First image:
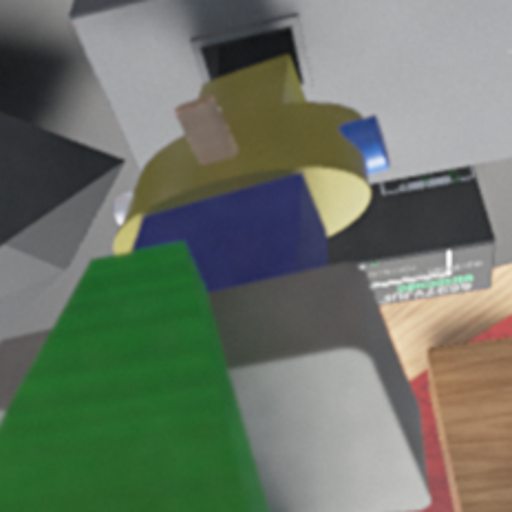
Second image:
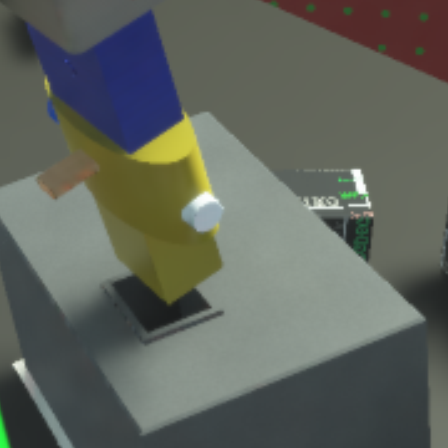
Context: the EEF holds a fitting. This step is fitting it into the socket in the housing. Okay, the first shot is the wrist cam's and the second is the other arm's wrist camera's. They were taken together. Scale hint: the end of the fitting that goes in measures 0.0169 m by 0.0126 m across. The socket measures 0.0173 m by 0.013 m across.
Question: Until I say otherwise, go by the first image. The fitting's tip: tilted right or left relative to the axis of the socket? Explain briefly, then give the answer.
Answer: Tip at [257, 96]
50 mm back along its center line: [224, 273]
If it were straight, that would be at [267, 307]
The difference has a component of 40.7 px left
At about 7.38 px/mm, that's 40.7 / 7.38 = 5.5 mm
Its rear end leans asin(5.5 / 50) = 6° that way, so its tip points right
Final answer: right
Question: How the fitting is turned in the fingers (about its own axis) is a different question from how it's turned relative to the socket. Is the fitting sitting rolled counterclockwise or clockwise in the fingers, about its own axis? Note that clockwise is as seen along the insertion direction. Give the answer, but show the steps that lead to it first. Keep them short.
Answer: Across its tip, its midline runs from [218, 109] to [298, 83]
Square in the fingers, that would run from [216, 103] to [300, 89]
So it's rolled about 10° counterclockwise
Final answer: counterclockwise
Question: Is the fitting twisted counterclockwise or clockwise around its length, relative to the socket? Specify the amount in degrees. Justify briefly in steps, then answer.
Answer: Across its tip, its midline runs from [218, 109] to [298, 83]
Matched to the socket, that would run from [216, 103] to [300, 89]
So it's rolled about 9° counterclockwise
Final answer: 9° counterclockwise
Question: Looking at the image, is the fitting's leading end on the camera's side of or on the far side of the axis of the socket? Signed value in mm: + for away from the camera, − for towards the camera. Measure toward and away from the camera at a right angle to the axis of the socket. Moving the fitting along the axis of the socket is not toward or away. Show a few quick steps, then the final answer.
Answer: The first image: tip at [257, 96], socket at [252, 66]
The second image: tip at [169, 264], socket at [160, 295]
Let g be the gap along the axis, d the offset away from the first image's camera, and s the offset to the right in the first image
s ≈ 0.6 mm
In the first image it looks 5.6 mm out along the axis: 0.54 g + 0.84 d = 5.6
In the second image it looks 5.2 mm out along the axis: 0.78 g + 0.09 d + 0.62 s = 5.2
Solving: g = 5.9 mm, d = 2.9 mm
Final answer: 2.9
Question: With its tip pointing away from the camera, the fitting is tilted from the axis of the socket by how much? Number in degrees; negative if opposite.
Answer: 8
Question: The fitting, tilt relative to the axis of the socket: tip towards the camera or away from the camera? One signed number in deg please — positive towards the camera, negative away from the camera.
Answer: -8
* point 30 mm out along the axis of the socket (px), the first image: [257, 170]
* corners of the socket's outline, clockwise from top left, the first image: [199, 47], [291, 25], [304, 84], [217, 103]
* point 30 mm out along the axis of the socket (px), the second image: [136, 162]
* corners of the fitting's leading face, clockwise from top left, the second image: [120, 261], [171, 226], [221, 268], [168, 304]
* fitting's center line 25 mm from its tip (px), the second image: [136, 166]
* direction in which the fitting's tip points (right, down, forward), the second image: [0.31, 0.68, 0.66]
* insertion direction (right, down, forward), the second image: [0.20, 0.79, 0.58]
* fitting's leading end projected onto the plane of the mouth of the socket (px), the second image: [174, 289]
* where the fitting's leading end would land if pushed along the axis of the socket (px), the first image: [256, 78]
